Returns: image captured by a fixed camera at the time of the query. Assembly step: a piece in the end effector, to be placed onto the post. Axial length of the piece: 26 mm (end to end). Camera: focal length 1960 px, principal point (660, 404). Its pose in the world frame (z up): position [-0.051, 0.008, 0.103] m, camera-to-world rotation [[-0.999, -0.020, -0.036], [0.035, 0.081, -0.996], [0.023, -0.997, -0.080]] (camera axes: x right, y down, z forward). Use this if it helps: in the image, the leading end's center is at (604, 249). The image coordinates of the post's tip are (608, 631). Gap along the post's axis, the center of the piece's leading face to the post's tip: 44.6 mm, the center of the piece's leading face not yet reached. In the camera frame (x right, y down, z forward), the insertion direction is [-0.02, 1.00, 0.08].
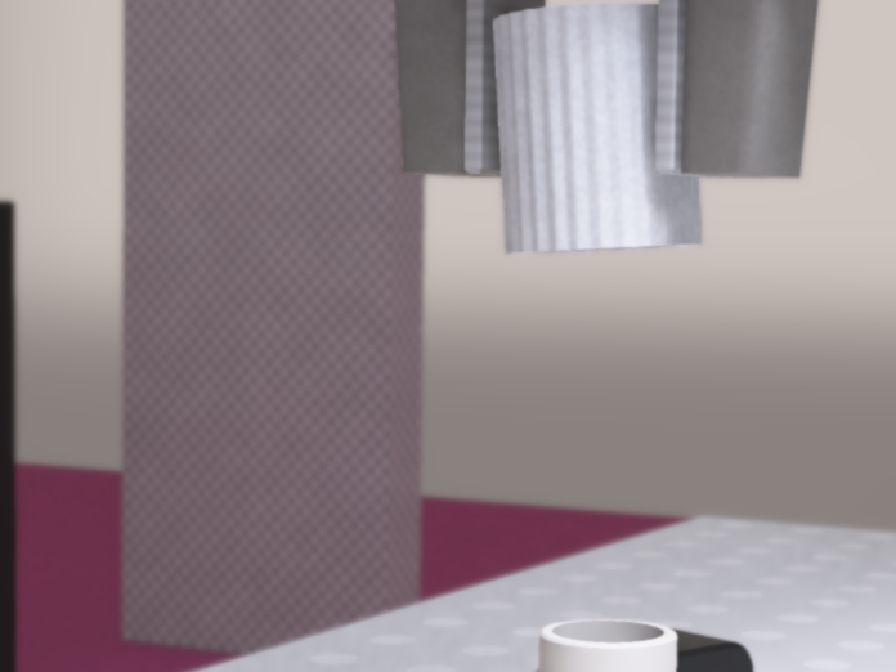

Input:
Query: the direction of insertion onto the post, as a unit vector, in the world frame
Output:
[0.00, 0.00, -1.00]
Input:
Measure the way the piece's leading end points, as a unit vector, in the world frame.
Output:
[-0.07, 0.02, -1.00]
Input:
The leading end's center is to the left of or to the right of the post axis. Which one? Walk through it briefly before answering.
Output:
Leading end at (604, 249), post at (608, 631)
Gap along the axis ≈ 44.6 mm
Pushed straight on, it lands at (596, 635)
Its miss has a component of 12.0 px left
Scale that way ≈ 8.58 px/mm
Offset = 12.0 / 8.58 = 1.4 mm
Answer: Left
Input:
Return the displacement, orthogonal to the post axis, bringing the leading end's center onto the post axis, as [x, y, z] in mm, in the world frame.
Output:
[-1.4, -2.4, 0.0]
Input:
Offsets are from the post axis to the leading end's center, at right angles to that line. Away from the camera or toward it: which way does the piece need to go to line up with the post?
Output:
away
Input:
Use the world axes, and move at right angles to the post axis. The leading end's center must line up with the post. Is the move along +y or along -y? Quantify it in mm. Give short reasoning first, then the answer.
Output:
Move right ≈ 1.4 mm, along [-1.00, 0.01, 0.00]
Move to the far side ≈ 2.4 mm, along [-0.01, -1.00, 0.00]
y: 1.4 × 0.01 + 2.4 × -1.0 = -2.4 mm
Answer: -y, 2.4 mm
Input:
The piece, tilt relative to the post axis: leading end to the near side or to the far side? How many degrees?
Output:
Near side, 1°
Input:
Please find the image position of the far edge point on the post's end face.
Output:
(608, 618)
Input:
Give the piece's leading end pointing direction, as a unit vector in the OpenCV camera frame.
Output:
[0.05, 1.00, 0.07]
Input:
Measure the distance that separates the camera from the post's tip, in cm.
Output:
23.1 cm
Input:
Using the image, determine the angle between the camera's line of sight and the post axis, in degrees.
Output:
79°
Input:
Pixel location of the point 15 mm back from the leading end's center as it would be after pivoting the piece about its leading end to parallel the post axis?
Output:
(607, 116)
